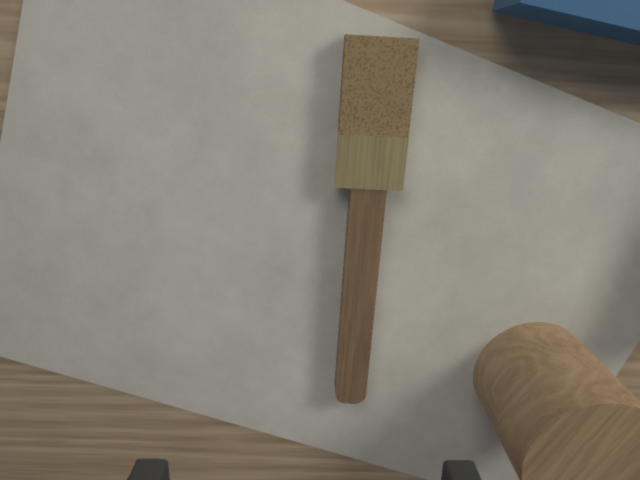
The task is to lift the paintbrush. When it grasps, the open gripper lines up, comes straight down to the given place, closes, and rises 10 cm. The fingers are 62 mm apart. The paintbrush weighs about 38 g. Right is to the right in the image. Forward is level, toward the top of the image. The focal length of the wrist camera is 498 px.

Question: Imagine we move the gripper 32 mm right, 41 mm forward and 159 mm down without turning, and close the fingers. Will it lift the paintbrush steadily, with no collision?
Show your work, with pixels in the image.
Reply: Open fingertips: (311, 163) and (434, 166)
Their height above the table: 6 mm
Way in: clear.
The fingers overlap it by 7 mm from their tips.
Width at the pads: 33 mm
Once gripped, the pads press on it head-on.
Weight: about 38 g
Center of mass: (365, 212), 25 mm horizontally from the middle of where it's gripped
The pads can hold that.
Answer: Yes.

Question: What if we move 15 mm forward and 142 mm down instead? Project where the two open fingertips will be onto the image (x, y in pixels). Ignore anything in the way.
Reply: (245, 223) and (372, 225)

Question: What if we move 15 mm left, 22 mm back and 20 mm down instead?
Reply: (140, 479) and (363, 479)

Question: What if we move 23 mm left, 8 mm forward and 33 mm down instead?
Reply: (116, 362) and (334, 364)
